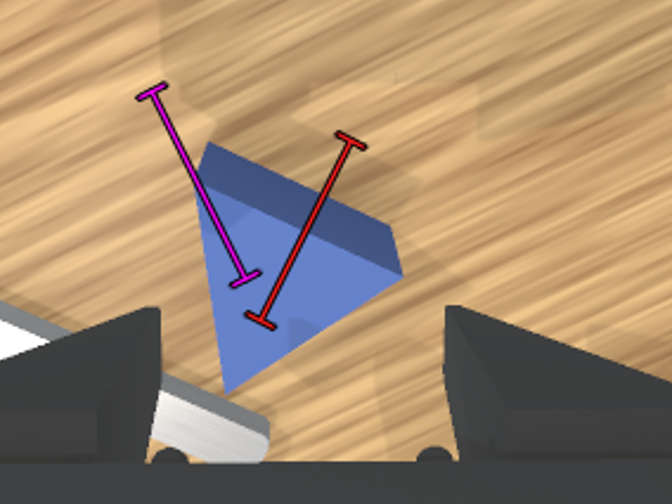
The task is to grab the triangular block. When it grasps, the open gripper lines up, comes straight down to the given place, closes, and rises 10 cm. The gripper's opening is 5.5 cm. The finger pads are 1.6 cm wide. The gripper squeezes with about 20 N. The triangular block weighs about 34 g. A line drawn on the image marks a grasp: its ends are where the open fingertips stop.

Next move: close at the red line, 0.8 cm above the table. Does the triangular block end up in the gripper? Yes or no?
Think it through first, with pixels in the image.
Open fingertips: (260, 320) and (351, 140)
Way in: a finger hits the triangular block at (228, 363).
Answer: No
